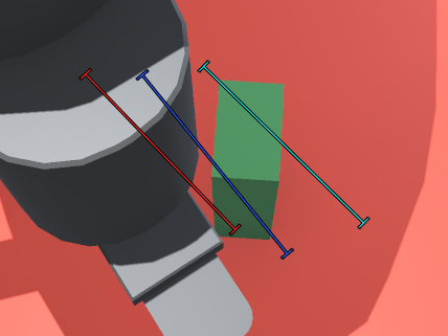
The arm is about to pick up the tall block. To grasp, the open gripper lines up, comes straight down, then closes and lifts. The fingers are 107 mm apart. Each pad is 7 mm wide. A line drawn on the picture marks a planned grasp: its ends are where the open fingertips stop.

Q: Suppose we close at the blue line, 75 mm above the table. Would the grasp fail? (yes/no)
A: yes
